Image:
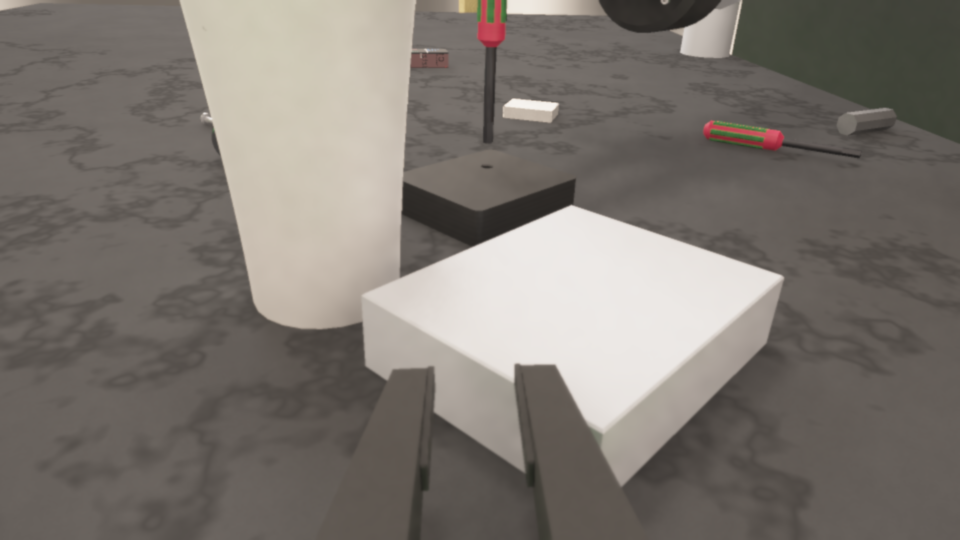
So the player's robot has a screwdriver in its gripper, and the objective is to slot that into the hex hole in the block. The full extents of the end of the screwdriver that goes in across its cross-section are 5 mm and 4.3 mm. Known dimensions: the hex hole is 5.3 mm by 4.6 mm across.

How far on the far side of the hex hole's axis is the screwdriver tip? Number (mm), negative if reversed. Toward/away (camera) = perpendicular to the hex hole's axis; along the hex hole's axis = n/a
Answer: 0.0
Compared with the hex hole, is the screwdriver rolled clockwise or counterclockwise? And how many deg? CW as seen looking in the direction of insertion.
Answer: Can't tell exactly from this view: somewhere between 27° clockwise and 17° counterclockwise. I'd look again from closer, or from another side.
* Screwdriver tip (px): [487, 142]
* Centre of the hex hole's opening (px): [487, 166]
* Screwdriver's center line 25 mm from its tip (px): [489, 87]
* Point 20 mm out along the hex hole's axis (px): [488, 124]
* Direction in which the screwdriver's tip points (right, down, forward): [-0.03, 0.89, 0.46]
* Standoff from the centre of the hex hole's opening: 11.5 mm
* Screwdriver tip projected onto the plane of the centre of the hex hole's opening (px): [487, 166]
